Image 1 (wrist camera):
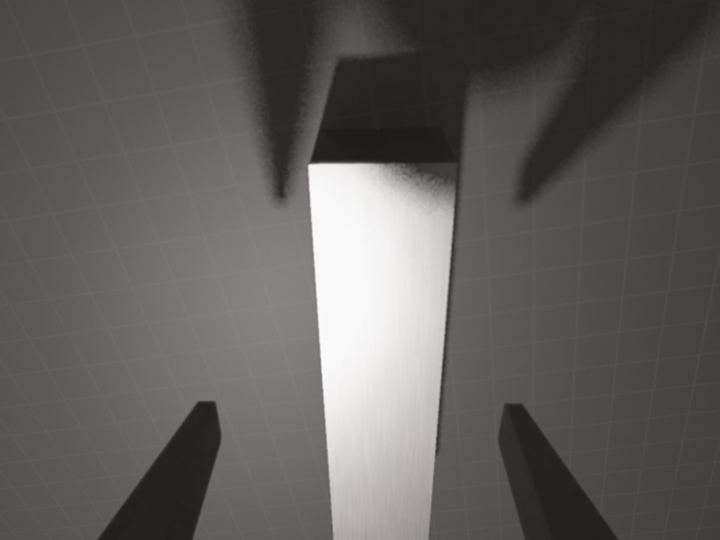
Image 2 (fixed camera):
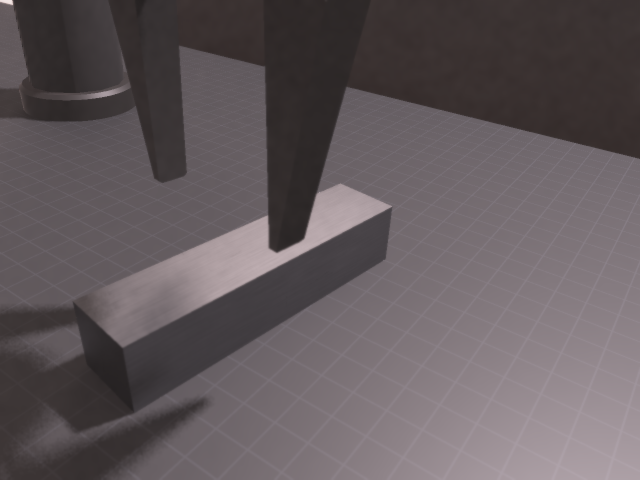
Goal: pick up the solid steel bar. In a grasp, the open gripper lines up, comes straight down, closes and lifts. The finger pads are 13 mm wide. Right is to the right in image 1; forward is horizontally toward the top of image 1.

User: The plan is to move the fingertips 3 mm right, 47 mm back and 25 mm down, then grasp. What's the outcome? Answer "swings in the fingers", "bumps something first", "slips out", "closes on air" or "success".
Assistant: closes on air
